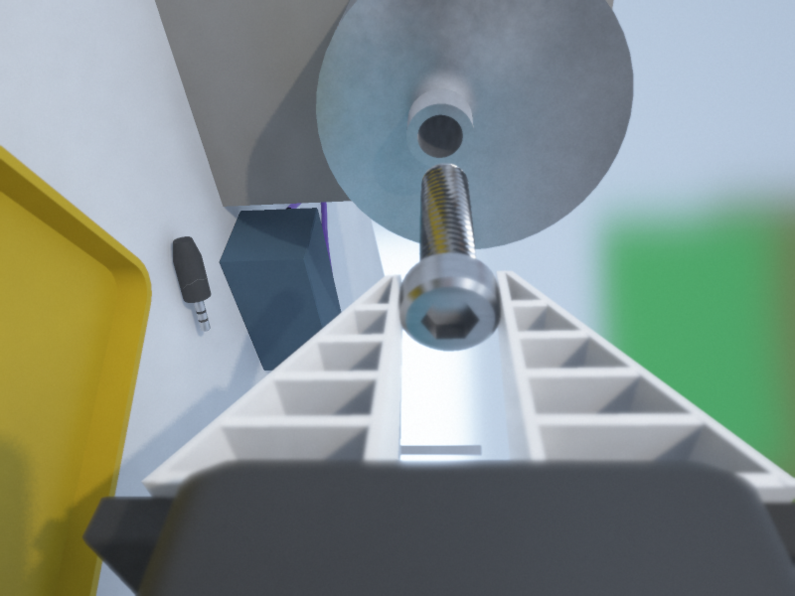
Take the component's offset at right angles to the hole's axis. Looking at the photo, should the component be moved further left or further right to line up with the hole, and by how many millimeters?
Further left, 1 mm

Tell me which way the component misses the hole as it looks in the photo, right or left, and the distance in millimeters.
Right, 1 millimeter

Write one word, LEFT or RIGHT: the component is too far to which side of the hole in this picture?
RIGHT
